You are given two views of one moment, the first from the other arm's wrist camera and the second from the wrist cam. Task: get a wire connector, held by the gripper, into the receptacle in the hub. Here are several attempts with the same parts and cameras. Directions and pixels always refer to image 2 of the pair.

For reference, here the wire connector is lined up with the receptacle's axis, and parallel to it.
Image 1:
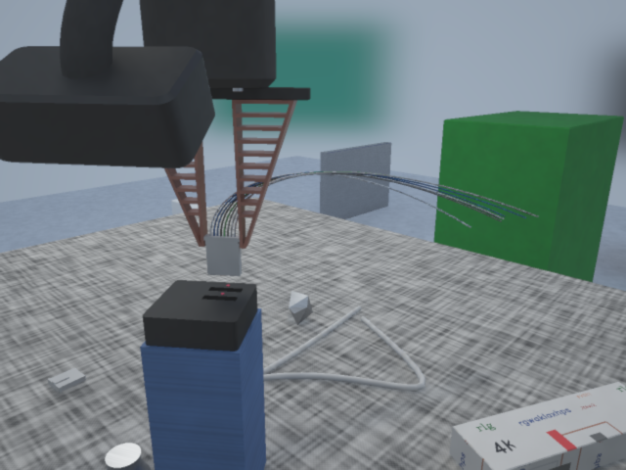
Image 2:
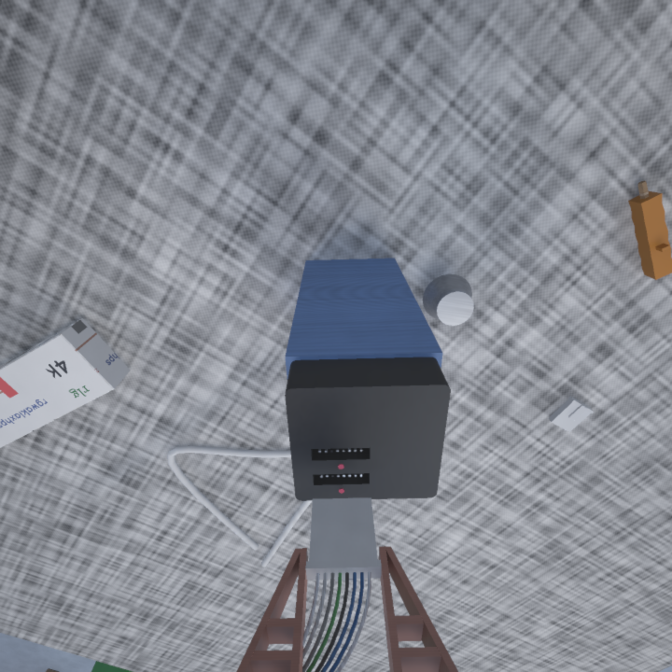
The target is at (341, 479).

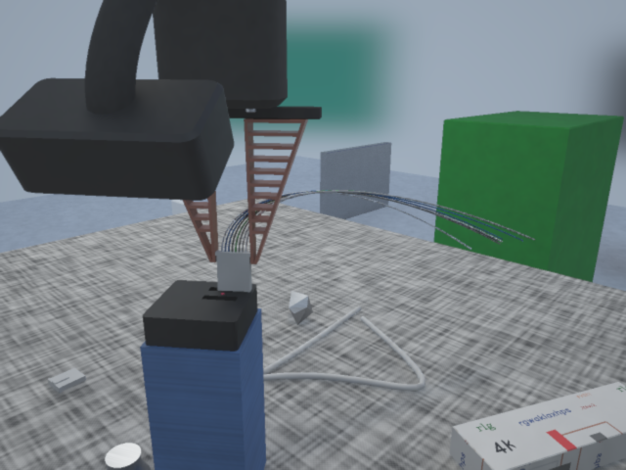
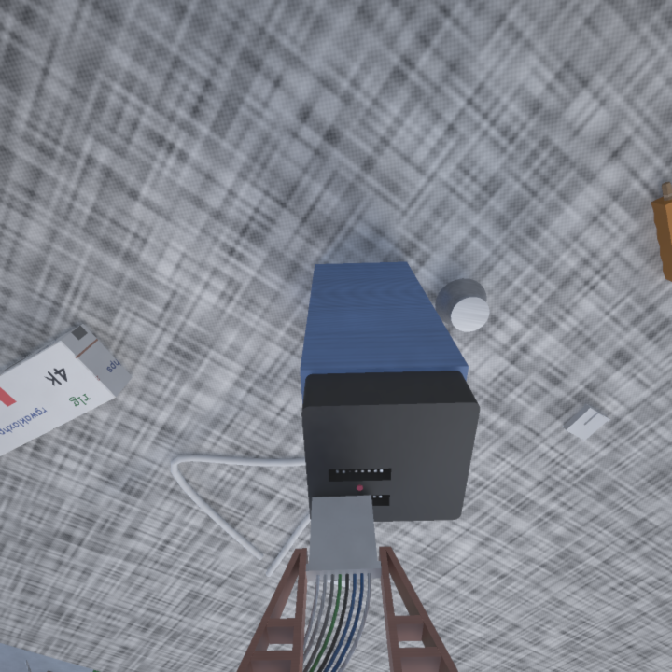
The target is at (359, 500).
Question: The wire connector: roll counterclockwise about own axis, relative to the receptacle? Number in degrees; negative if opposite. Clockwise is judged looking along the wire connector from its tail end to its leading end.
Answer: 1.6
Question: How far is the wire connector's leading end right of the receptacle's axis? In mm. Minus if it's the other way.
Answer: -5.7
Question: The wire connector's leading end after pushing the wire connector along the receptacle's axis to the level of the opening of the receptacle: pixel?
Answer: (341, 499)

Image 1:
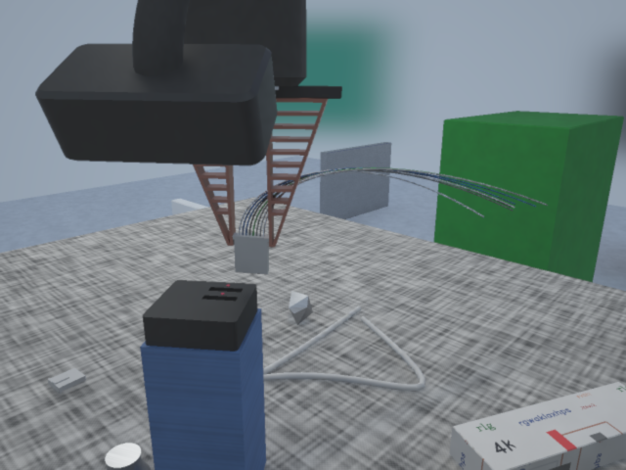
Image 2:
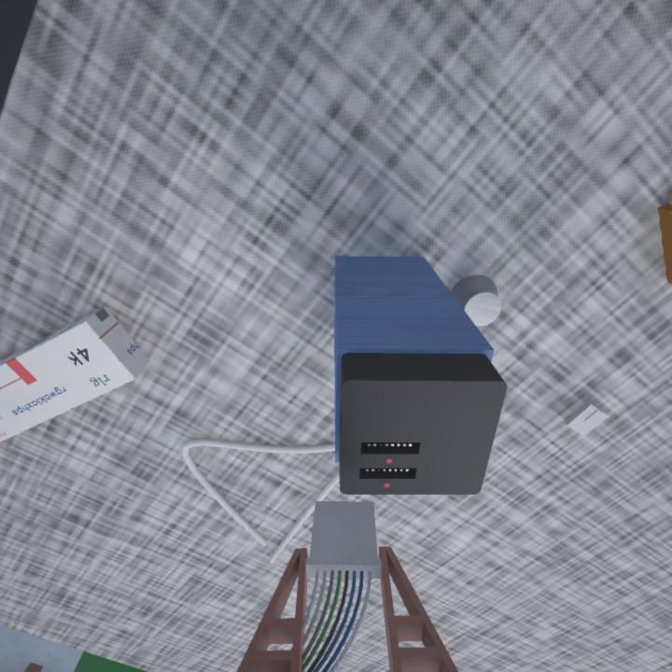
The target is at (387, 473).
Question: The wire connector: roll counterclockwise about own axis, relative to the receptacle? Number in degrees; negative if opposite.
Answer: 2.1
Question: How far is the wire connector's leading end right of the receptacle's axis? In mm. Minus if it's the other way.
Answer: -15.6
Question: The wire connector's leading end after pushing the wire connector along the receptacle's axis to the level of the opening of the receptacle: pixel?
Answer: (343, 481)
